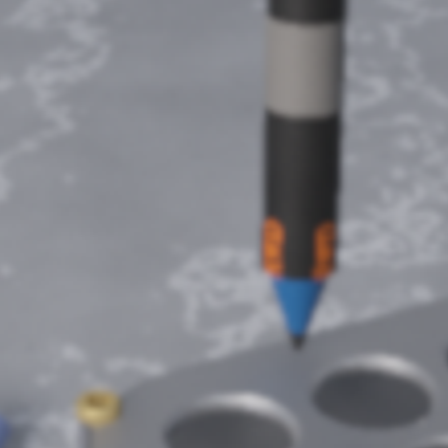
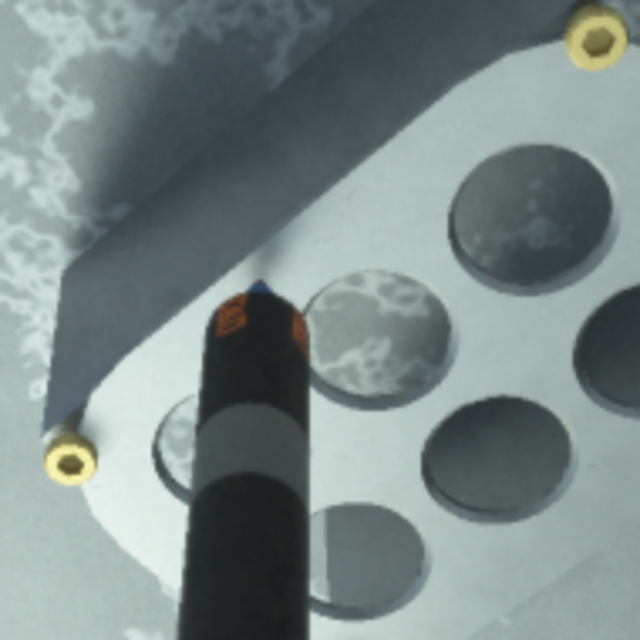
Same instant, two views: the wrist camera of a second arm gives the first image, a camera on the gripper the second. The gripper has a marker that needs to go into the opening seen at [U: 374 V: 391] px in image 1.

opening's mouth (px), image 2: [376, 341]
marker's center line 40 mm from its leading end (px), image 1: [304, 100]
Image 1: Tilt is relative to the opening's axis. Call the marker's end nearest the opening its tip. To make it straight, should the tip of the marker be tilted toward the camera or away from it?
The tip should be tilted 6° away from the camera.
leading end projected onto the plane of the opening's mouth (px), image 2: [259, 283]
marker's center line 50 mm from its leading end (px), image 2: [248, 509]
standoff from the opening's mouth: 0.2 mm
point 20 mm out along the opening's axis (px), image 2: [385, 439]
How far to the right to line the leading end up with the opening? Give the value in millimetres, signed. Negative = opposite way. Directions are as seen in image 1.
11.7
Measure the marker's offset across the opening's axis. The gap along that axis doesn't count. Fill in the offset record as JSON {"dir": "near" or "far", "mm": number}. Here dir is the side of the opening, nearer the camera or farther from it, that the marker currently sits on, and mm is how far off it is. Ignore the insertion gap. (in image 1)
{"dir": "far", "mm": 10.6}
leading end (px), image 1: [297, 349]
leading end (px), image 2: [259, 284]
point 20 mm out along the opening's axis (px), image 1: [380, 274]
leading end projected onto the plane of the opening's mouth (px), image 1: [297, 350]
